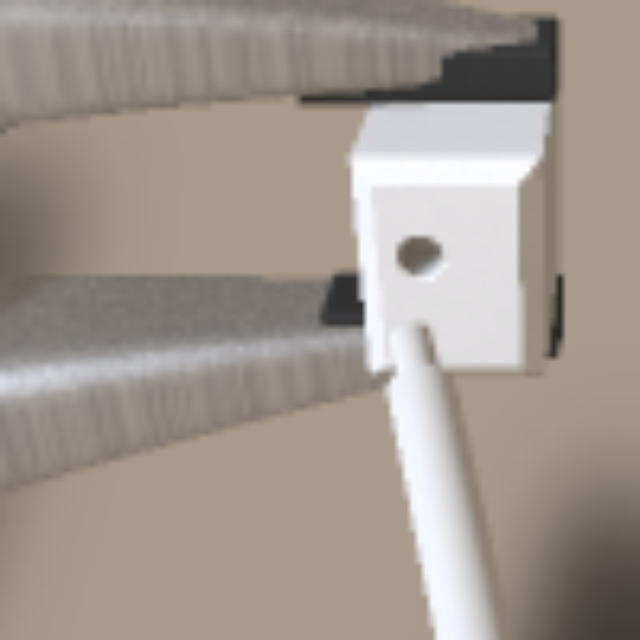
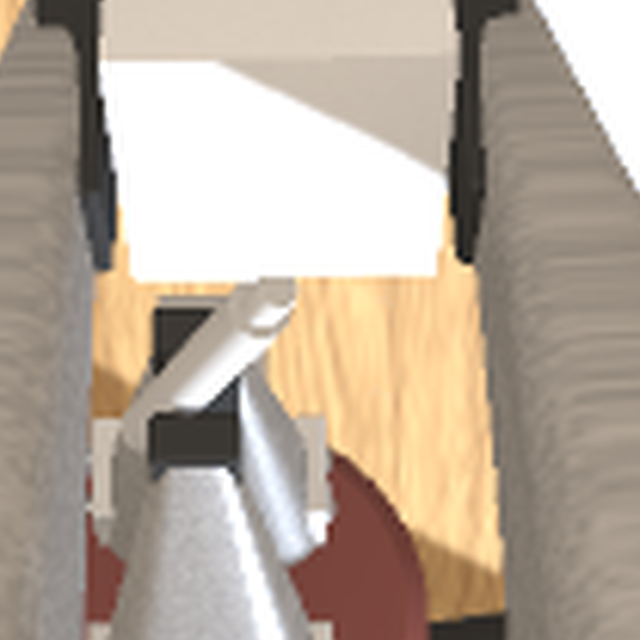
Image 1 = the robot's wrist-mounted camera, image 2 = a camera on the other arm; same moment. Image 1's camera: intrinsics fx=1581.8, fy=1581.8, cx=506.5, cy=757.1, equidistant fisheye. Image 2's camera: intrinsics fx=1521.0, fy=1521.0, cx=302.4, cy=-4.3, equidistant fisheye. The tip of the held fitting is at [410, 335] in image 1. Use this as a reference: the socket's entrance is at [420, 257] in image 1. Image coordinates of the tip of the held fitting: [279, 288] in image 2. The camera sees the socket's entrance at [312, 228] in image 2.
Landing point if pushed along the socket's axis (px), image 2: [277, 228]
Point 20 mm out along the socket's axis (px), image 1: [390, 374]

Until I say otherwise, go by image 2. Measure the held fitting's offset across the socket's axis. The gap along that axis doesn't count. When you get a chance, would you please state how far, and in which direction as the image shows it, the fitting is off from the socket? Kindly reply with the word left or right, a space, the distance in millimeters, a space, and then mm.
left 3 mm
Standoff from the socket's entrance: 9 mm
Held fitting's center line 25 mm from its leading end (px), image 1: [459, 566]

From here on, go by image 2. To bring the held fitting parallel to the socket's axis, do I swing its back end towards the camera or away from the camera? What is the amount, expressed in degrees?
Towards, 15°

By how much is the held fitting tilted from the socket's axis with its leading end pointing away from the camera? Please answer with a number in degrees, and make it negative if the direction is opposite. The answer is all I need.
-15
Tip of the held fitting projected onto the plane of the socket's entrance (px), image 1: [423, 285]

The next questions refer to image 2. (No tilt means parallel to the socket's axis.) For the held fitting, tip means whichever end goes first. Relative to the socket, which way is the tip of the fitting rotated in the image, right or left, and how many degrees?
Right, 17 degrees

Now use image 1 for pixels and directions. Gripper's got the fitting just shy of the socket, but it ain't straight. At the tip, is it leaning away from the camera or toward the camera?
Toward

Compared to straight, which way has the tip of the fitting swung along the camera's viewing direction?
Toward the camera
